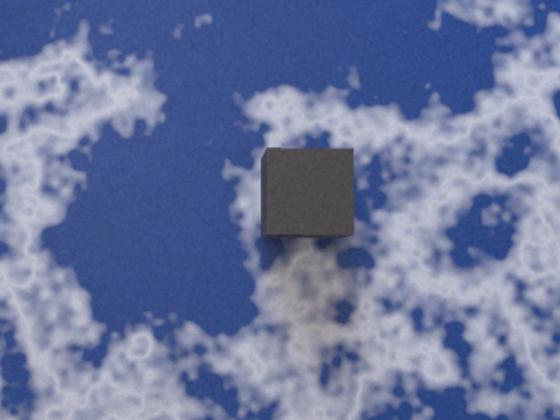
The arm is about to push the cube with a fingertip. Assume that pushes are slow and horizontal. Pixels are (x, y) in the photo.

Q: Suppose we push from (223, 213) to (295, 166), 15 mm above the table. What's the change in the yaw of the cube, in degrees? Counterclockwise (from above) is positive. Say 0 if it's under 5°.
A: -29

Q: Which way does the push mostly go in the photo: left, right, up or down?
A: right
